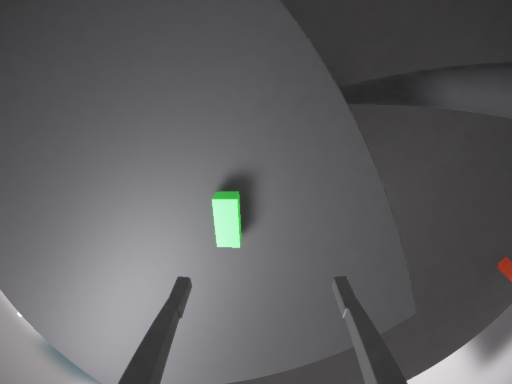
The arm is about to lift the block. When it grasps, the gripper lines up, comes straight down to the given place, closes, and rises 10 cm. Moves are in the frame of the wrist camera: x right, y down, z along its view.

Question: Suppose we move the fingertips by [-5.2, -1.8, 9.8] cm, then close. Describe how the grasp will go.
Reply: It's held firmly, and lifts cleanly.

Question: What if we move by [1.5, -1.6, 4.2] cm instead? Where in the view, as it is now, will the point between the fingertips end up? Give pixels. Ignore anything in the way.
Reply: [280, 242]

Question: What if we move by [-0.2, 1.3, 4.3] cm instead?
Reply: [257, 278]
